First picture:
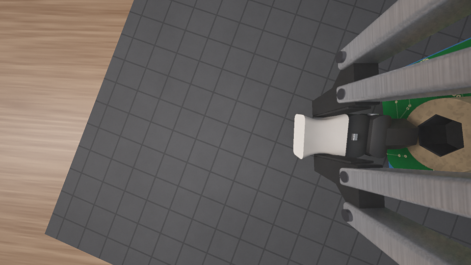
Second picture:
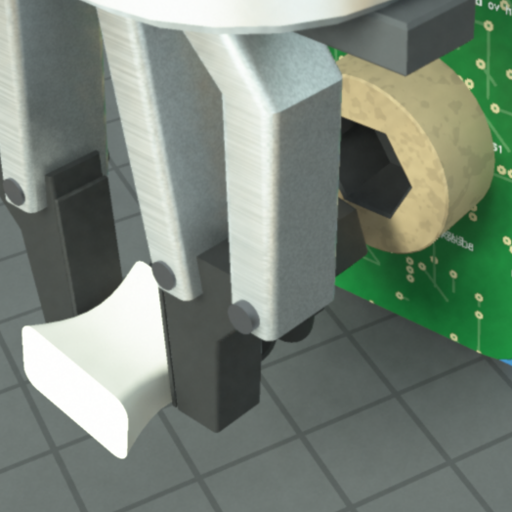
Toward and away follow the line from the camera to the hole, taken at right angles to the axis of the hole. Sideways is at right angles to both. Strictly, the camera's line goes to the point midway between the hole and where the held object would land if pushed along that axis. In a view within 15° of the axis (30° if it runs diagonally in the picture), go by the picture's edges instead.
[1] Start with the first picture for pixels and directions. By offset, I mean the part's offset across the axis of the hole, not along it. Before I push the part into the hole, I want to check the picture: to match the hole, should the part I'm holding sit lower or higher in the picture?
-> lower
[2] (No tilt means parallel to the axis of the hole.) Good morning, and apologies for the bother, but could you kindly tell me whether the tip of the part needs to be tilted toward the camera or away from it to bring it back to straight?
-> Toward
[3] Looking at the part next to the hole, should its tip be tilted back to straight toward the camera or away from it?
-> Its tip should be tilted back toward the camera.
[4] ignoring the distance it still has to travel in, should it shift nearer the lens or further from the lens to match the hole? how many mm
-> nearer the lens, 9 mm
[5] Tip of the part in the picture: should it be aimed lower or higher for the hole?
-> higher
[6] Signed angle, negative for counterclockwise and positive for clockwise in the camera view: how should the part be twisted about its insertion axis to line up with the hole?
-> -11.2°
